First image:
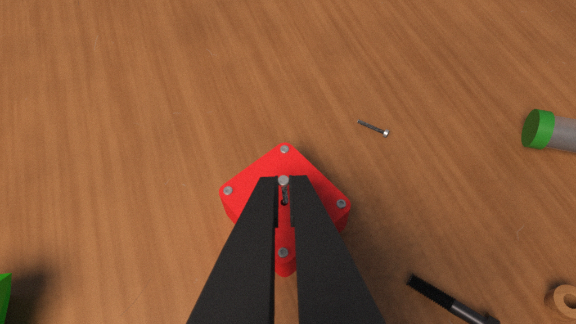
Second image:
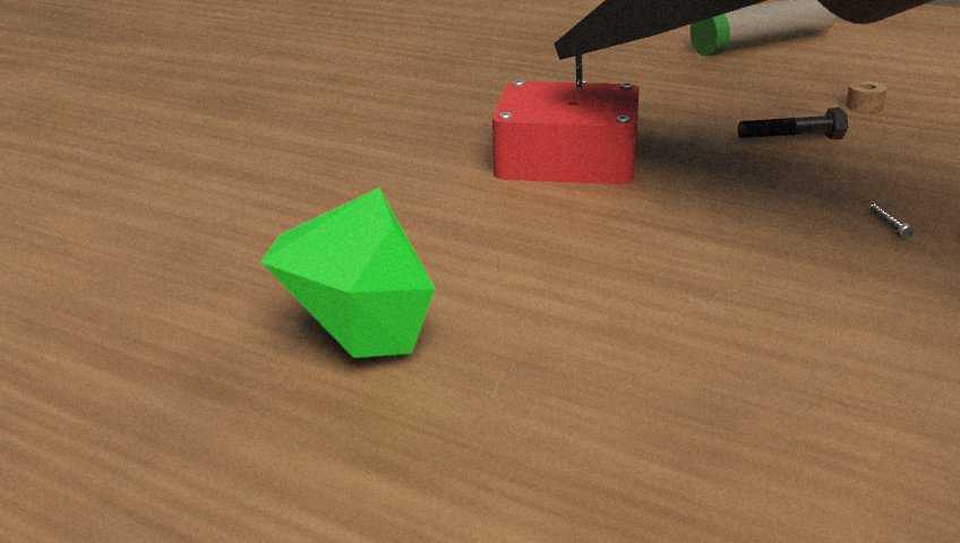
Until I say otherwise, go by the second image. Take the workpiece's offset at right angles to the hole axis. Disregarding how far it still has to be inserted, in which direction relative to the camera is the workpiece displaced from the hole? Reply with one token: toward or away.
toward
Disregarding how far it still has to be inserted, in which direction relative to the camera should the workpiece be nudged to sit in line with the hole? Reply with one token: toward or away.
away
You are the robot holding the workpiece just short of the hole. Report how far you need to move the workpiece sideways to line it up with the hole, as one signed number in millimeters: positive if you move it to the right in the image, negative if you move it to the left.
-2.6 mm
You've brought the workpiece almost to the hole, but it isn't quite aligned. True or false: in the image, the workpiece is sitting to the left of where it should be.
False
